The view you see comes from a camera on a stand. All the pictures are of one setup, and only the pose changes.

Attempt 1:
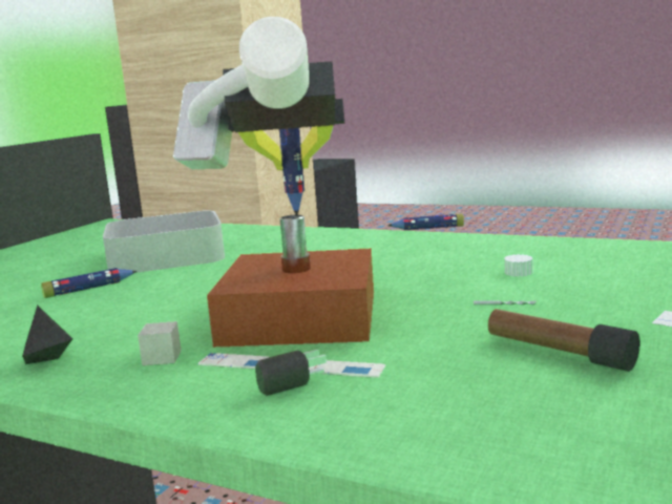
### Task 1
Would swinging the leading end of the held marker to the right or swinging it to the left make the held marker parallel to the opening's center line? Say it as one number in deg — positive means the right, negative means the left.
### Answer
0
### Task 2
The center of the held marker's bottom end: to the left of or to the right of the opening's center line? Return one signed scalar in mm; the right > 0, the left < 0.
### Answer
5
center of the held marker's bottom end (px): (296,216)
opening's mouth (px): (291,216)
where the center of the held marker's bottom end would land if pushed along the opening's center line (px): (297,218)

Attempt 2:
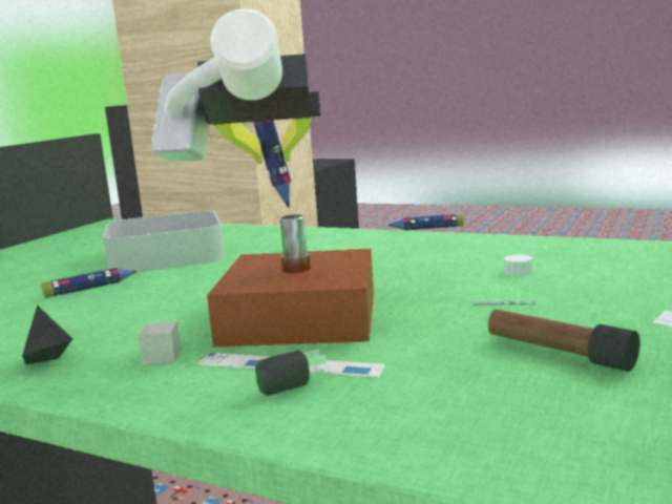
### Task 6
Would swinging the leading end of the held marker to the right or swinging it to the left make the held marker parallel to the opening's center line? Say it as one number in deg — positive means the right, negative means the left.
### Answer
-11
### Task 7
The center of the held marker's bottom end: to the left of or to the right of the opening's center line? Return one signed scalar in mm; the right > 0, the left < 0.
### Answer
-2
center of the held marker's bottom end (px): (288,207)
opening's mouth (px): (291,216)
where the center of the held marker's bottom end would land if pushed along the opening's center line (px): (289,217)

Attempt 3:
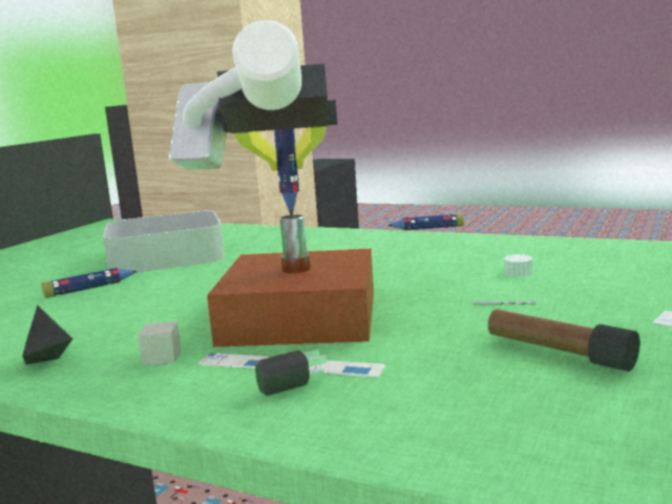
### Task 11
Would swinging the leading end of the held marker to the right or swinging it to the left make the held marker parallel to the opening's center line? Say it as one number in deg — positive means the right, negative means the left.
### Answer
0
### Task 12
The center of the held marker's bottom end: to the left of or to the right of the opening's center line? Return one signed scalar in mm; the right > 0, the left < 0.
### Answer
0
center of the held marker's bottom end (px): (291,215)
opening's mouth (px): (291,216)
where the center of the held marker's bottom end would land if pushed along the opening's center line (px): (291,216)

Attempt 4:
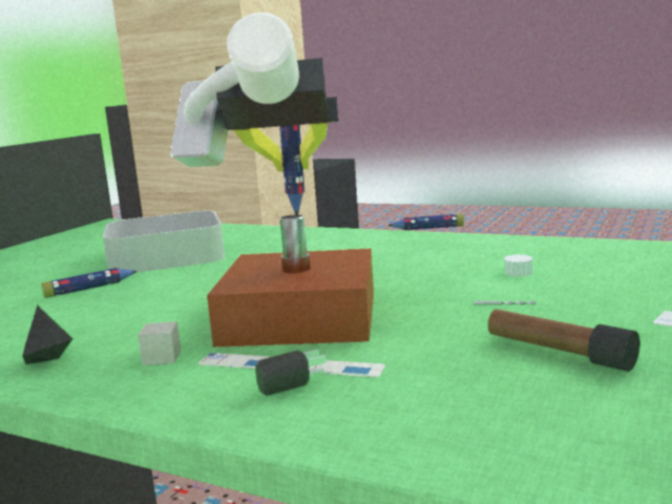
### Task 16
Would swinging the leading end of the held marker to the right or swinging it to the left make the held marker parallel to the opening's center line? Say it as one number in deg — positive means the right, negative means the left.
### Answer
0
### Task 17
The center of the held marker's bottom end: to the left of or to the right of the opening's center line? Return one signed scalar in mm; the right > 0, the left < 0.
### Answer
5
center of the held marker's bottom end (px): (296,216)
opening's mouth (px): (291,216)
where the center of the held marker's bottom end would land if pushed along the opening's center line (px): (296,216)

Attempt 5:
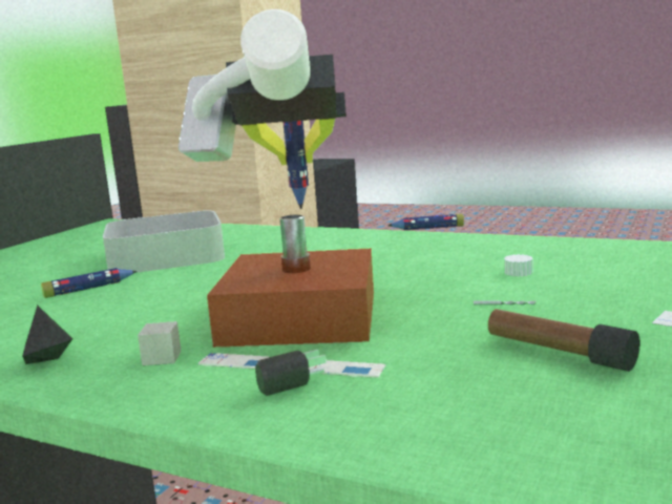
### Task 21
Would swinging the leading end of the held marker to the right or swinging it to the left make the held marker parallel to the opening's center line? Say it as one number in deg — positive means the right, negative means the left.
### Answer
0
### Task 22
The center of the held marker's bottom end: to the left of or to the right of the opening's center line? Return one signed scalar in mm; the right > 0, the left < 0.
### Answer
9
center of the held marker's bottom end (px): (301,208)
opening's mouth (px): (291,216)
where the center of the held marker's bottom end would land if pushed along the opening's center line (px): (301,214)

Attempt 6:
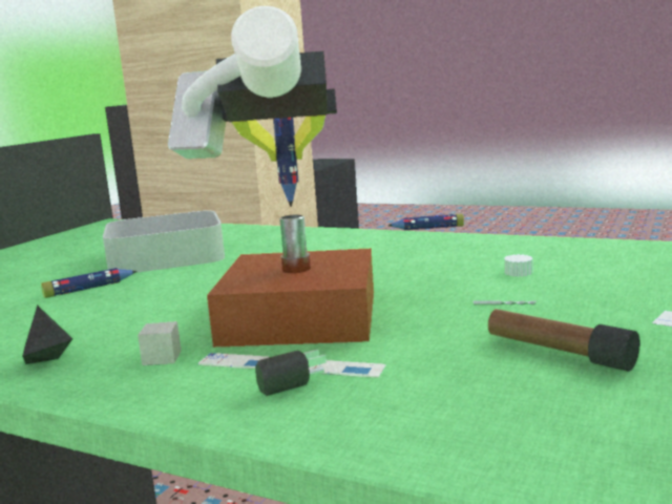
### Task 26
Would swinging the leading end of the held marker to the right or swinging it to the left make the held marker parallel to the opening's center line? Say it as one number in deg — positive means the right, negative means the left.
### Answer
0
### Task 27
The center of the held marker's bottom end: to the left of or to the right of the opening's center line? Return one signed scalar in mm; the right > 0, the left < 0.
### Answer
0
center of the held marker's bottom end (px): (290,206)
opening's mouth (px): (291,216)
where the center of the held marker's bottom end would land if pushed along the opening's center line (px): (291,216)

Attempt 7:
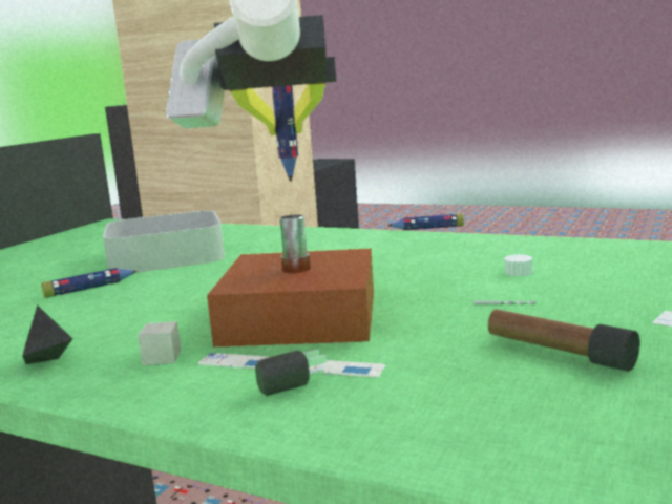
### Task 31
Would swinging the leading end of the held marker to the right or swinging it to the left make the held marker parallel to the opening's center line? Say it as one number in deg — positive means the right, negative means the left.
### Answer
0
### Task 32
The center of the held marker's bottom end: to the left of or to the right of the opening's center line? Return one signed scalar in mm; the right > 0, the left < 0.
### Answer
2
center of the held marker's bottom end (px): (290,181)
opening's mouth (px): (291,216)
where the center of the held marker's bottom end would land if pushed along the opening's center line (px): (293,216)

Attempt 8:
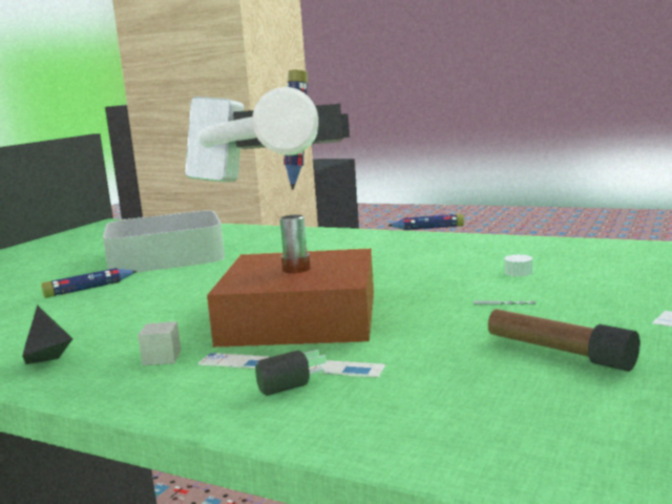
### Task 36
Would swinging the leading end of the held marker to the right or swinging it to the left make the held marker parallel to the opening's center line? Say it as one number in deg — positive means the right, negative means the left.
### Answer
8
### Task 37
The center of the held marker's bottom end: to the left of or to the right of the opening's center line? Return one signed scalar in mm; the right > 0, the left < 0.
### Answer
3
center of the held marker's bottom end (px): (292,190)
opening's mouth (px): (291,216)
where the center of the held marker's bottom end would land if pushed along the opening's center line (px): (294,215)
